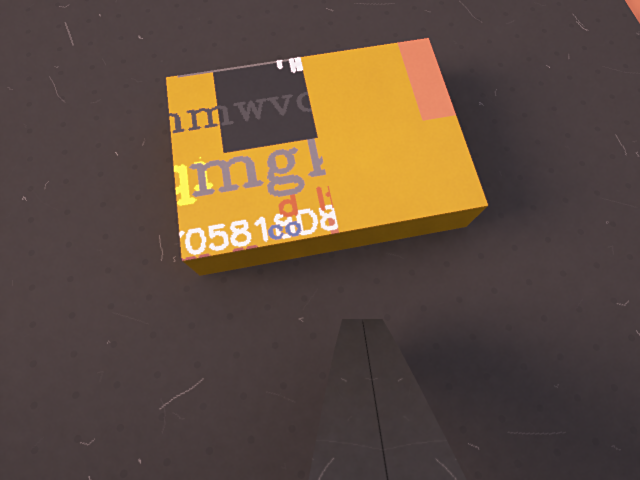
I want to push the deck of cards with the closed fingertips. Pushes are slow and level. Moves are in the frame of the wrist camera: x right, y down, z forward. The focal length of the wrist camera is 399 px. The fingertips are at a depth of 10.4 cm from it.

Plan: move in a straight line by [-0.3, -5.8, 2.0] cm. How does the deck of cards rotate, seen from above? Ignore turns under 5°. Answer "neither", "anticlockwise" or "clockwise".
anticlockwise
